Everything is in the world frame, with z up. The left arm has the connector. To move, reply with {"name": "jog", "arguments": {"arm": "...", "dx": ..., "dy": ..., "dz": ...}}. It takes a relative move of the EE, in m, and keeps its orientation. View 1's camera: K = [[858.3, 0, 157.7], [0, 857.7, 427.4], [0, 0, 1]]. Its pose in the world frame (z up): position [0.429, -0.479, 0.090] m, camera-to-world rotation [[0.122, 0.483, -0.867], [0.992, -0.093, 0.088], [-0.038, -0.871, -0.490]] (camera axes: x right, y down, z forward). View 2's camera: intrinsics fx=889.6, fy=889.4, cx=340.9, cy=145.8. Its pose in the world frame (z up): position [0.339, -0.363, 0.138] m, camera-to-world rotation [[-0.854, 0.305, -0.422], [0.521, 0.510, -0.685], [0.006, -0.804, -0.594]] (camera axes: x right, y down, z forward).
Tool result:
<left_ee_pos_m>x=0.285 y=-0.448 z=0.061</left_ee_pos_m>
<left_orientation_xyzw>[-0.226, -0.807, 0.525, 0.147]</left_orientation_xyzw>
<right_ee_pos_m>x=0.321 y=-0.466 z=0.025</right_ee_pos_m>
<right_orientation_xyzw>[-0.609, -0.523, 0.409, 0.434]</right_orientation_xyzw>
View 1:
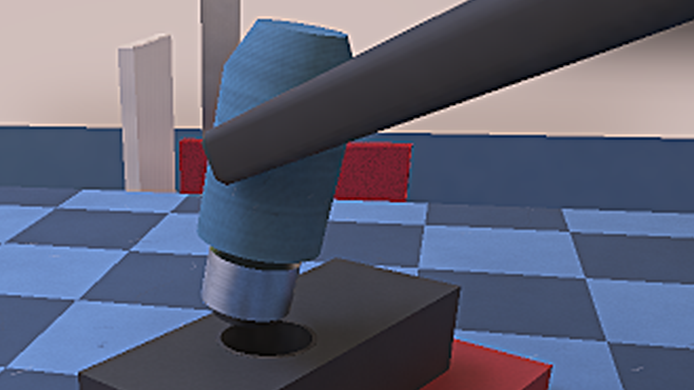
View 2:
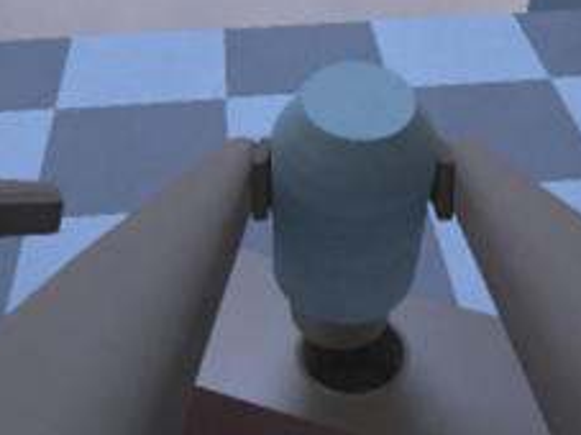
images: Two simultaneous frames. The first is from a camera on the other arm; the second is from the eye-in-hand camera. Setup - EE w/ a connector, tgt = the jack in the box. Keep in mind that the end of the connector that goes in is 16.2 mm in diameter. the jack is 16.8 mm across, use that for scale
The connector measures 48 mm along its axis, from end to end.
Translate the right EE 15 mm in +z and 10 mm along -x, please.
{"name": "jog", "arguments": {"arm": "right", "dx": -0.010, "dy": 0.000, "dz": 0.015}}
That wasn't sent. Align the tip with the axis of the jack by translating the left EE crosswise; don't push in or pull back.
{"name": "jog", "arguments": {"arm": "left", "dx": 0.000, "dy": 0.004, "dz": 0.000}}
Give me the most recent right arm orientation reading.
[-0.609, -0.523, 0.409, 0.434]
